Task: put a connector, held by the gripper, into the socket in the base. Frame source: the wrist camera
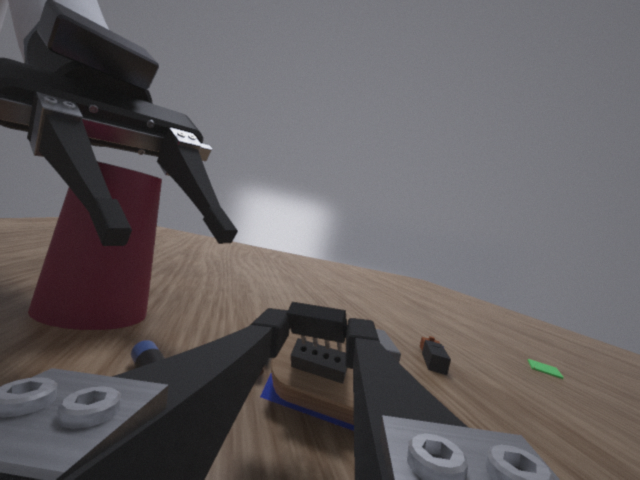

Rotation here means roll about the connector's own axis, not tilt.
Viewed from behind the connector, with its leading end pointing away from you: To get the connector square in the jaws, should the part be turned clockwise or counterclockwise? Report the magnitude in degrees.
counterclockwise, 9.2°

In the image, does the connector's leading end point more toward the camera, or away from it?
away

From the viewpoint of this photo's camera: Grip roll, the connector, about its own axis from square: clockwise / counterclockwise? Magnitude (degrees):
clockwise, 9.2°

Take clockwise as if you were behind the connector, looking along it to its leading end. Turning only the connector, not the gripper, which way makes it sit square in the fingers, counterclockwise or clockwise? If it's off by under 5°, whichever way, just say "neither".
counterclockwise
